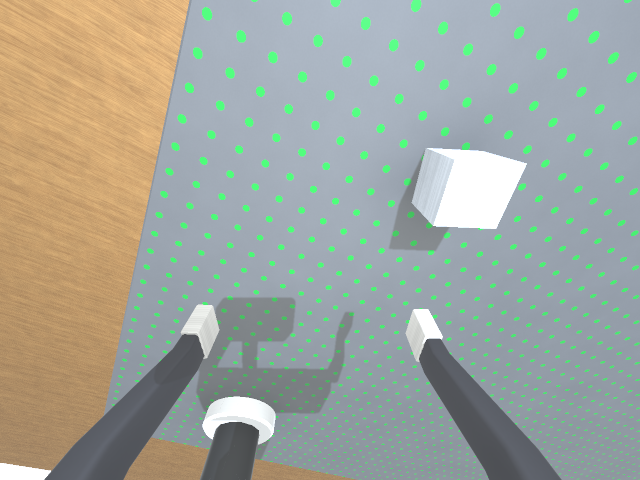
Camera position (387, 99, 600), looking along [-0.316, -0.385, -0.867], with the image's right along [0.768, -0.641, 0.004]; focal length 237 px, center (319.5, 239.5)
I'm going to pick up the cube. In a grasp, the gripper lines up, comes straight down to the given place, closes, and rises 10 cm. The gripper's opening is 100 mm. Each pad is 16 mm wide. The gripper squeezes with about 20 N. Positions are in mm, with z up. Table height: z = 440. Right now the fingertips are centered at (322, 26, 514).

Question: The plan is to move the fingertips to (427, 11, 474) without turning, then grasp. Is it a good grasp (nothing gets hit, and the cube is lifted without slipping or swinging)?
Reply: Yes.
